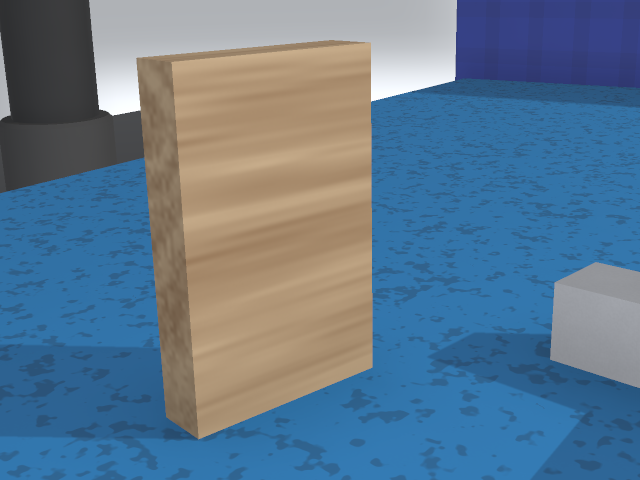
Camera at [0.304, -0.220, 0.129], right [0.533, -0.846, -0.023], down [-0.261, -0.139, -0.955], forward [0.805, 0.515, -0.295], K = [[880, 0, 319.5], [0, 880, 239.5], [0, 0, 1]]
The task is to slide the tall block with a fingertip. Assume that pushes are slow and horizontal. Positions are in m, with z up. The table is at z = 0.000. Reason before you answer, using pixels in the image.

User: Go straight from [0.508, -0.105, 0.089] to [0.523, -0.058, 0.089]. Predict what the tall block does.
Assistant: Center of mass: [268, 230]
Path: [366, 123] to [257, 105]
The push is 0.089 m up, and the edge of the base is 0.010 m past the center of mass.
Tipping takes table friction over about 0.1, and most tables have more.
Answer: It starts to tip over.
